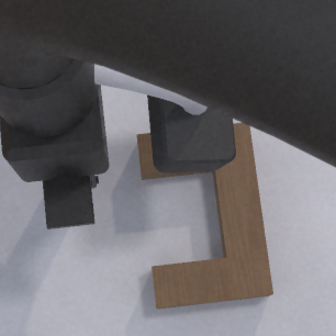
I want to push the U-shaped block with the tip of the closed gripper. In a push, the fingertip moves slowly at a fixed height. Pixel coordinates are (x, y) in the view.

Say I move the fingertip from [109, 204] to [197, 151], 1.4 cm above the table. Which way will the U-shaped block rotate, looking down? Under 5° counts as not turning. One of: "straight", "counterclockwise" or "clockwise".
clockwise
